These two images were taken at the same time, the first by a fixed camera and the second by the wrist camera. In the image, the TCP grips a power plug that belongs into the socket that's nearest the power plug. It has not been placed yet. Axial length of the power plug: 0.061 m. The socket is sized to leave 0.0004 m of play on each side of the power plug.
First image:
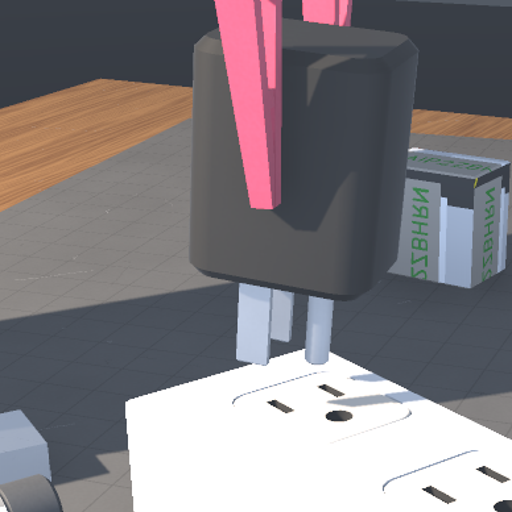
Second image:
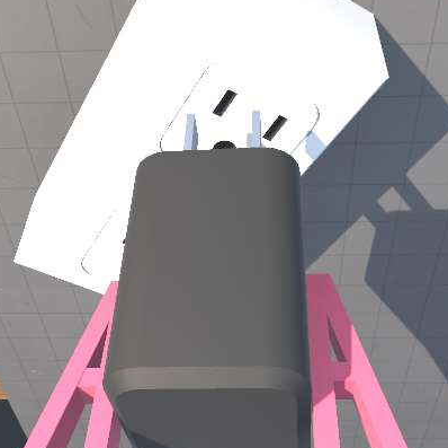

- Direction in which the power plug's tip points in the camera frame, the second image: [0.03, -0.77, 0.64]
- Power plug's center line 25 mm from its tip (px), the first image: (296, 234)
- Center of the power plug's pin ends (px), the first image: (288, 355)
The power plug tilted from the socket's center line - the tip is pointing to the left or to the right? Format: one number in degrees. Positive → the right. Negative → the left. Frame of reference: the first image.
-4.7
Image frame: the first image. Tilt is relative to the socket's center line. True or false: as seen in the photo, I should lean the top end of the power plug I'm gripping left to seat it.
True
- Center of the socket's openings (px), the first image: (321, 406)
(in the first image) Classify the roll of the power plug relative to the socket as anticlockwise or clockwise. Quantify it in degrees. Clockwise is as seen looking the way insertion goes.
Anticlockwise, 34.9°
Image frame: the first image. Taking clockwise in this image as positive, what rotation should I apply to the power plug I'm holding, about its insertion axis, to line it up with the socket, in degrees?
+34.9°
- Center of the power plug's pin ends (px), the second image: (227, 141)
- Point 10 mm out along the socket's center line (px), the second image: (237, 161)
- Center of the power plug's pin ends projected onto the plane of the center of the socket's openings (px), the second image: (228, 109)
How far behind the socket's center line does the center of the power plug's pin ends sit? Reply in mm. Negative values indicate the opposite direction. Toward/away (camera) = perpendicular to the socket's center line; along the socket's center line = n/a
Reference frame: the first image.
1
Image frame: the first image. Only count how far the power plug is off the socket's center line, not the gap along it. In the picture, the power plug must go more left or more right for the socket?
More right
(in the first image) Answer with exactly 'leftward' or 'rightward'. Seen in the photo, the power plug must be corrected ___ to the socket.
rightward
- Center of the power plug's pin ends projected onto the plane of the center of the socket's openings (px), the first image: (289, 405)
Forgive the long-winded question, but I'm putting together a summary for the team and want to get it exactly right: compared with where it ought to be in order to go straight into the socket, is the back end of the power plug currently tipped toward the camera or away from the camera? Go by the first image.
Toward
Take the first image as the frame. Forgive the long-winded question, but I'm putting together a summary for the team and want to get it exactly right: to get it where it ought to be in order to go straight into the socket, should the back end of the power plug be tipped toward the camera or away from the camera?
Away
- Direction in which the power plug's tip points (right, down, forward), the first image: [-0.05, 0.87, 0.49]
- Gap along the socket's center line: 11 mm
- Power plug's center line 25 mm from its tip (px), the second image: (222, 239)
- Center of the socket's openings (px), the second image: (238, 132)
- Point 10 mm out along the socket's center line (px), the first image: (320, 360)
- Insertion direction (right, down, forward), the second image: [0.03, -0.71, 0.71]
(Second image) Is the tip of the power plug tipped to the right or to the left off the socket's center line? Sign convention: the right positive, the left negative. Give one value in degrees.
0.0
